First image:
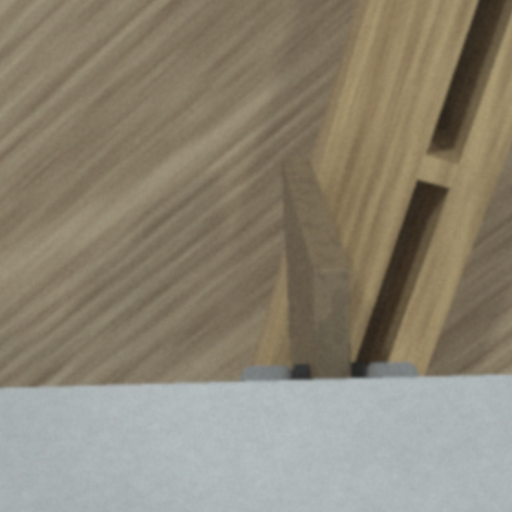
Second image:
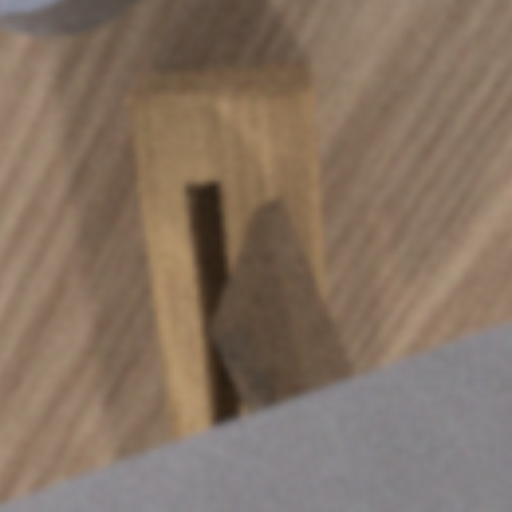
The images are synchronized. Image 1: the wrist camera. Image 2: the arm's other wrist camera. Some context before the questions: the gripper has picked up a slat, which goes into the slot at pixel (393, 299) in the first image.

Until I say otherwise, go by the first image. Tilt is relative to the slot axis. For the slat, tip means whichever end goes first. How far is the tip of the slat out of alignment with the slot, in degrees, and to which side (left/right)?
6.7 degrees, left
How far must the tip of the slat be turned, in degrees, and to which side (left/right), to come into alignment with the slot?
6.7 degrees, right
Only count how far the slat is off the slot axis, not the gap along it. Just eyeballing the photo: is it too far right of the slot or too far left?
It's too far left.
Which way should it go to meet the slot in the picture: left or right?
Right
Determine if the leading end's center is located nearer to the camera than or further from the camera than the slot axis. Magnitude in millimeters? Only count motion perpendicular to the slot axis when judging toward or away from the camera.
Nearer, 4.9 mm
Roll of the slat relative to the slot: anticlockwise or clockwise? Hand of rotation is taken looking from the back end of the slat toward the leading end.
Anticlockwise
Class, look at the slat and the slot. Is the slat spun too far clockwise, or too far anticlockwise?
anticlockwise
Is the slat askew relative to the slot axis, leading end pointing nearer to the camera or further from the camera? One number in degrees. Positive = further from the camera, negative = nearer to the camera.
0.7
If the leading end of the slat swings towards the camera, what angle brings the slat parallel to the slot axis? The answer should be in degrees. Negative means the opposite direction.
0.7
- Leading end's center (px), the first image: [299, 281]
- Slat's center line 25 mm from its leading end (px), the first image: [322, 369]
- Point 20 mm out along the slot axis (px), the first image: [402, 371]
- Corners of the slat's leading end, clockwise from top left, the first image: [281, 158], [309, 156], [316, 391], [291, 393]
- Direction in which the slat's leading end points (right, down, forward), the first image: [-0.11, -0.46, 0.88]
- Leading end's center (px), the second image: [317, 318]
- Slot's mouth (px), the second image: [215, 311]
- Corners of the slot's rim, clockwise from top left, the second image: [184, 183], [220, 181], [244, 426], [211, 428]
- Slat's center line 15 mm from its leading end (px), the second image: [307, 372]
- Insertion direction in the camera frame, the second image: [0.00, -0.44, 0.90]
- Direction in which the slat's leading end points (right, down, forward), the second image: [0.11, -0.49, 0.86]
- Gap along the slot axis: 3.4 mm
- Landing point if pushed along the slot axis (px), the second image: [316, 309]
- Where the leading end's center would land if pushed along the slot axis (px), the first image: [300, 270]
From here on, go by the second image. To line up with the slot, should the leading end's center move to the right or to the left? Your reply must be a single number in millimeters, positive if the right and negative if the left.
-12.9
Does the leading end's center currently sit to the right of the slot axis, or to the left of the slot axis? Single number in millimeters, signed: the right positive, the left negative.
12.9
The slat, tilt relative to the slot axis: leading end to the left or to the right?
Right
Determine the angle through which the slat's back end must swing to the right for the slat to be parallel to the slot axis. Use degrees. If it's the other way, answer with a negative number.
5.7
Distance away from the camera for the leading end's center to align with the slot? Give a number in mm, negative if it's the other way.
0.7
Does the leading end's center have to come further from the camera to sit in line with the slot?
Yes
